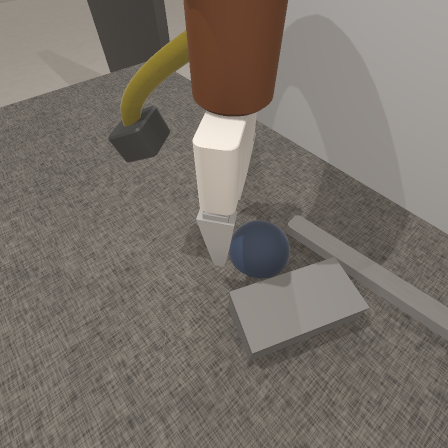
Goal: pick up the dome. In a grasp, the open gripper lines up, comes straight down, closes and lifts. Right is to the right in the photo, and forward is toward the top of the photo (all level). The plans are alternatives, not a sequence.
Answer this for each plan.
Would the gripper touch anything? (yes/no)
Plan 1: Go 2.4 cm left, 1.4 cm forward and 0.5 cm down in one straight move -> no
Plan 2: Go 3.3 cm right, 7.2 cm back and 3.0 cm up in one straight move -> no
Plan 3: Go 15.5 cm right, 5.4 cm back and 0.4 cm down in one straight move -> yes
